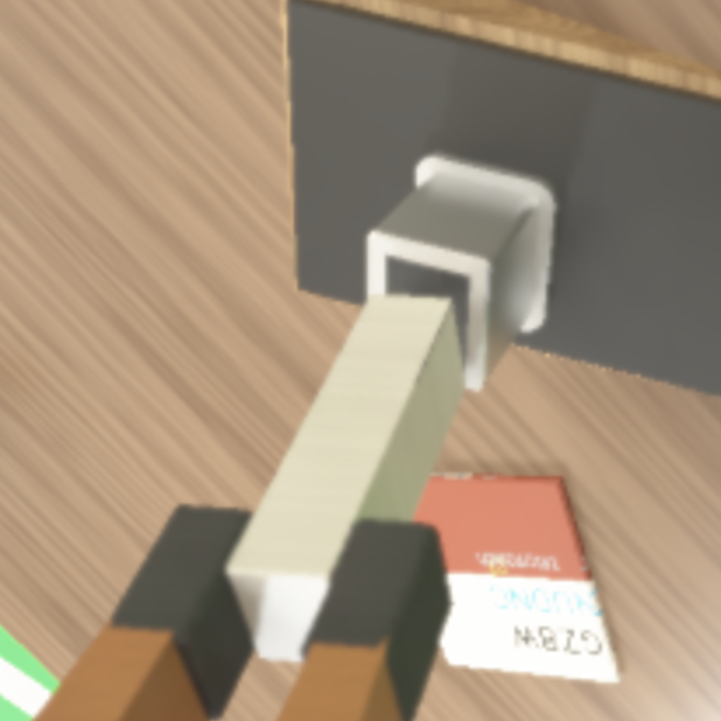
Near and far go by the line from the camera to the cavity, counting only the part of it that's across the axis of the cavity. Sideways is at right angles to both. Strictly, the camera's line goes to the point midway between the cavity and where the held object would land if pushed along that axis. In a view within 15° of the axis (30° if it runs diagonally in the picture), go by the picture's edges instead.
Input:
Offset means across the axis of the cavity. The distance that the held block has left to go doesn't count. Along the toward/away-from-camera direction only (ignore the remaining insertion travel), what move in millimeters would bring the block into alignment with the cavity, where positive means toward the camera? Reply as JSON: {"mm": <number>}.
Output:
{"mm": 2.1}

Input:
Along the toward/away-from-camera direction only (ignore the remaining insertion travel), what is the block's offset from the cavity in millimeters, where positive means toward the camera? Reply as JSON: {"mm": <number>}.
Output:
{"mm": -2.1}

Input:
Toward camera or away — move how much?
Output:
2.1 mm toward the camera.

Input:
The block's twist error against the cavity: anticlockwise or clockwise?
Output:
The twist error is anticlockwise.

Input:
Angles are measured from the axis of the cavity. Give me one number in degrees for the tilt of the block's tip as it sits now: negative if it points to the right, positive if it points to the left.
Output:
+8.4°

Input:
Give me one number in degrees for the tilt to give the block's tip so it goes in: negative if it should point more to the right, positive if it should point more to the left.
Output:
-8.4°

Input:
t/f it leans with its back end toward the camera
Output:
false

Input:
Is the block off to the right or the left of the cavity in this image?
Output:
The right
